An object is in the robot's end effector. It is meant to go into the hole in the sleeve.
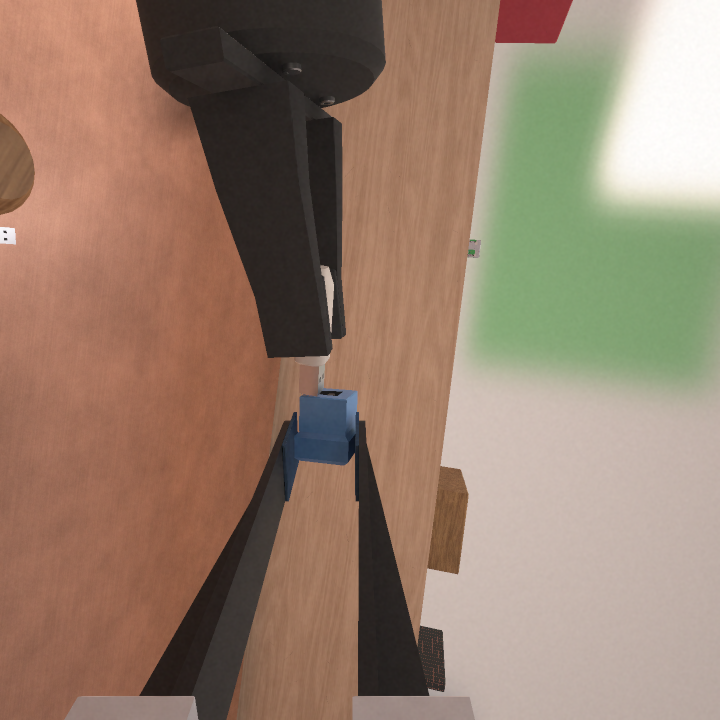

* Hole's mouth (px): (329, 393)
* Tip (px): (310, 391)
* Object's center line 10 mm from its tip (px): (312, 365)
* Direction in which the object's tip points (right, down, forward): [-0.08, 0.94, 0.34]
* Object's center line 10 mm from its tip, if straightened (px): (311, 363)
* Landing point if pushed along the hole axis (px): (310, 395)

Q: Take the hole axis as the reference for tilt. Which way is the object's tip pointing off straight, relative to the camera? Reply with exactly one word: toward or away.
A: away

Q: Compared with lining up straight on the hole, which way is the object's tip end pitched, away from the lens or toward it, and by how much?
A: Away from the lens, 13.0°

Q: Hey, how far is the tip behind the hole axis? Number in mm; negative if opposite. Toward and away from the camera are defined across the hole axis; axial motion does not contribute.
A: -5
